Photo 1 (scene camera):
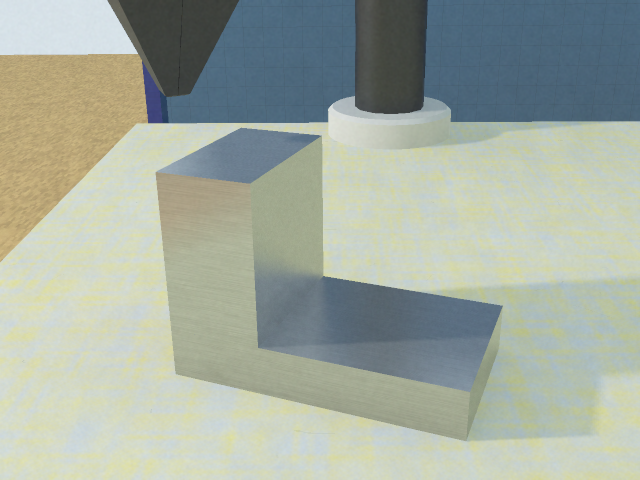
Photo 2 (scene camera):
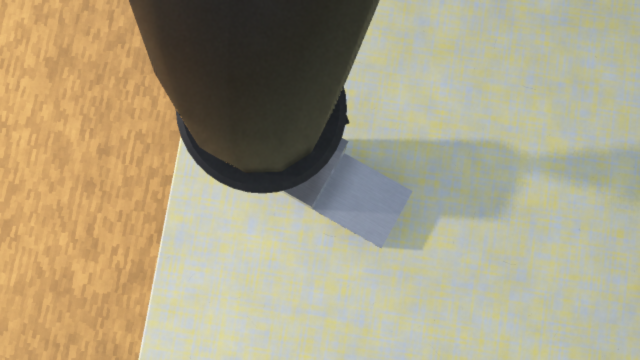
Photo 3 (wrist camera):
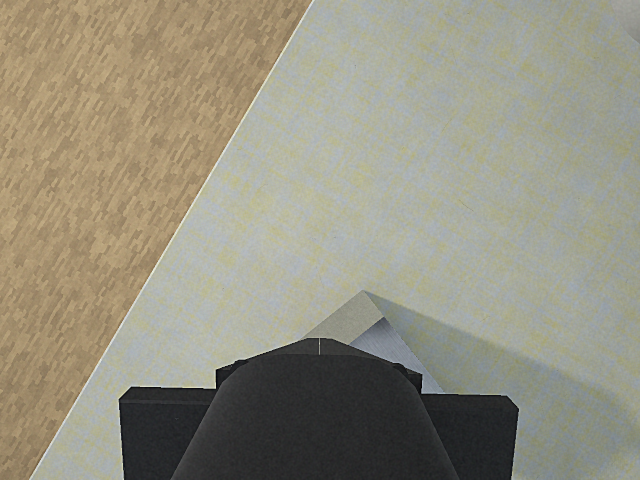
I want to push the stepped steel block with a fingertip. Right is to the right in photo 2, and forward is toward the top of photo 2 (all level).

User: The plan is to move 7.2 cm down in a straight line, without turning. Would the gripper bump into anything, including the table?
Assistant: Yes
